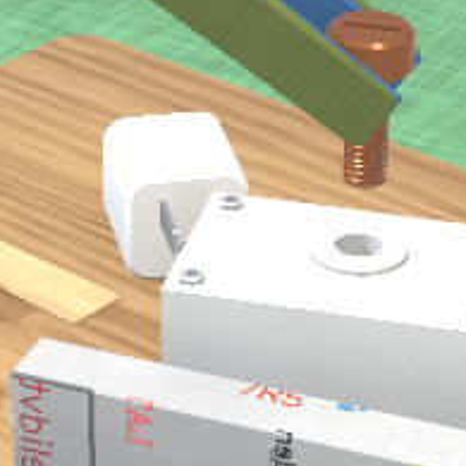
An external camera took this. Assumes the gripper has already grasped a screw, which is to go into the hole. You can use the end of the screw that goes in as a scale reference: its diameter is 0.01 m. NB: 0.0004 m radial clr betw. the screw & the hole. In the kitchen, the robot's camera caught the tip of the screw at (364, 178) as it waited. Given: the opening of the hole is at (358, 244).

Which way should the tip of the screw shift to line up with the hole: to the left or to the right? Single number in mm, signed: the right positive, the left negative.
-1
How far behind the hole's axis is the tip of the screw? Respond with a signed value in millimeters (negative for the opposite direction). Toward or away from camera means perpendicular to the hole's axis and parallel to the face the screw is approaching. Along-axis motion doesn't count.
+4
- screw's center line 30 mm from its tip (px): (369, 56)
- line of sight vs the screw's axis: 62°
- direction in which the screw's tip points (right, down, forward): [0.00, 0.88, 0.48]
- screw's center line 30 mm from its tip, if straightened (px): (369, 56)
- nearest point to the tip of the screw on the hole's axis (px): (361, 186)
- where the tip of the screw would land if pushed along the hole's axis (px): (362, 237)
